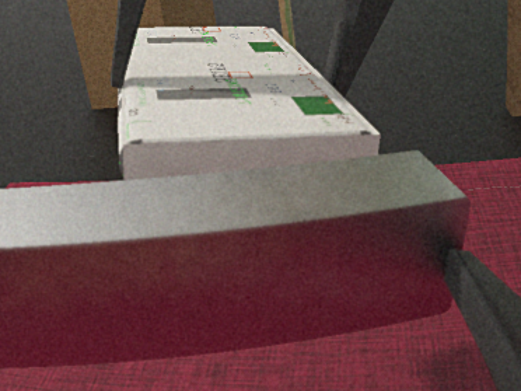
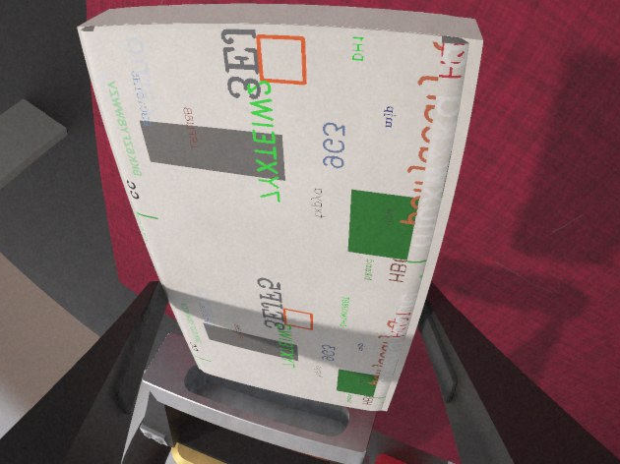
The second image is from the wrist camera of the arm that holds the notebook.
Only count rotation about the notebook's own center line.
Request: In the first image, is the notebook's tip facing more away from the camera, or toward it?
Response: toward

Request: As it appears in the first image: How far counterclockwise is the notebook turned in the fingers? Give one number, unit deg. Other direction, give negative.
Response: 17.1

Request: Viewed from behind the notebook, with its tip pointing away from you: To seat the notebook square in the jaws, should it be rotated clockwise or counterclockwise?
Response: counterclockwise

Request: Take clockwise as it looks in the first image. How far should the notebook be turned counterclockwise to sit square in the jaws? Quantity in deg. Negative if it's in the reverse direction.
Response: -17.1

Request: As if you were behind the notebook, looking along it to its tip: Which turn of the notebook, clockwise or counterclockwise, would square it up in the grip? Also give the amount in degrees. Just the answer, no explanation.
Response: counterclockwise, 17.1°
